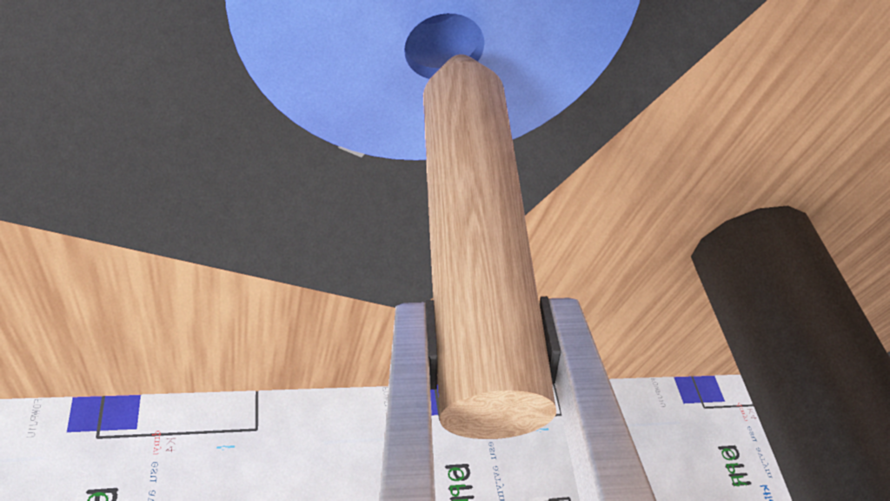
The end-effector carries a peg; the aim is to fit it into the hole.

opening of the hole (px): [444, 48]
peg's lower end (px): [460, 65]
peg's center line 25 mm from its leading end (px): [466, 120]
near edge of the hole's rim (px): [436, 14]
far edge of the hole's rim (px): [452, 78]
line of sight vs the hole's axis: 39°
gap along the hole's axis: 0.0006 m
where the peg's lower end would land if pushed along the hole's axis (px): [460, 64]
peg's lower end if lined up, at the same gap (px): [444, 49]
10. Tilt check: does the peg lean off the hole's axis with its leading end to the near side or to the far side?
far side
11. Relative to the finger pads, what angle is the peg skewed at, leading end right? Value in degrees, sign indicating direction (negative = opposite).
0
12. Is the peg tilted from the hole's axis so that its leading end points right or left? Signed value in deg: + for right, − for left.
5
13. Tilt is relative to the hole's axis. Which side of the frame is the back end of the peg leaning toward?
Left
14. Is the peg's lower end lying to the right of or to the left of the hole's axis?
right
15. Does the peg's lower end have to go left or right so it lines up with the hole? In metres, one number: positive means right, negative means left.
-0.0035
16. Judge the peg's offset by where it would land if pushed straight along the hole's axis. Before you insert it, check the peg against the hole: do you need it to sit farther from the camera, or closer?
Closer
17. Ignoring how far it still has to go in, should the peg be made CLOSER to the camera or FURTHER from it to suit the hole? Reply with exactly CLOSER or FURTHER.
CLOSER
